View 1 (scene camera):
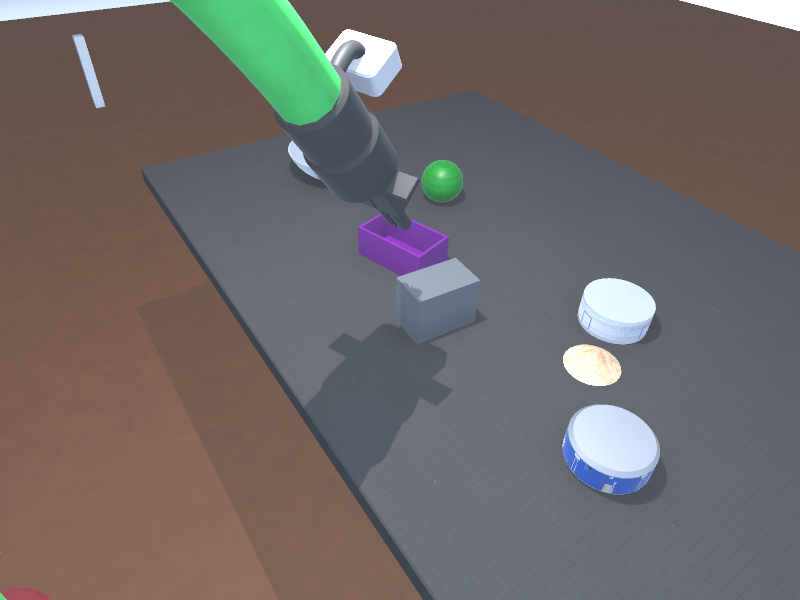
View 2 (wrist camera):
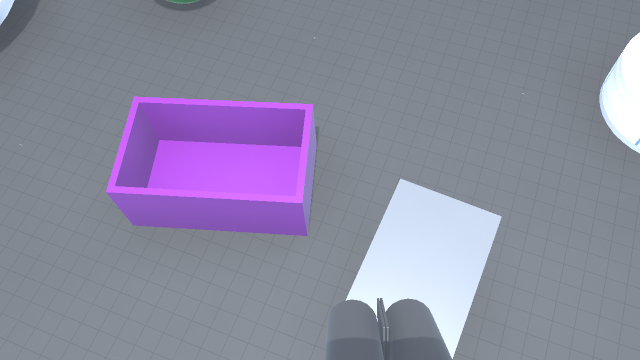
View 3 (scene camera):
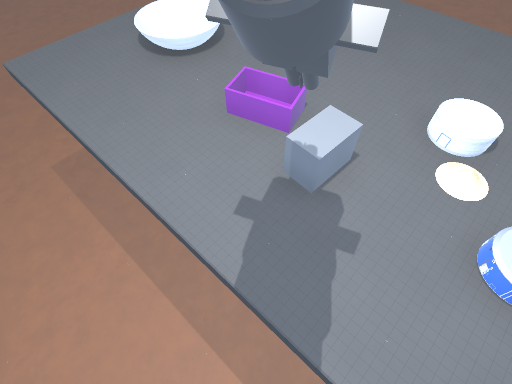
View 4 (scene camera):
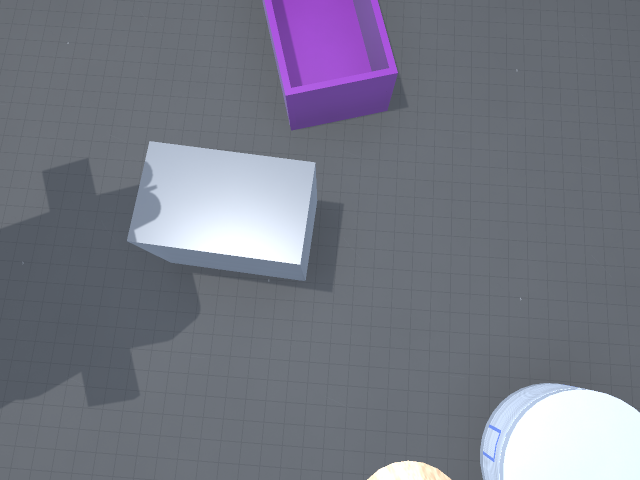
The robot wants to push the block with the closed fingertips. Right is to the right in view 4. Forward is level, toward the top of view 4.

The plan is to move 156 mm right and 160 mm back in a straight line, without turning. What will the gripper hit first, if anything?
Nothing
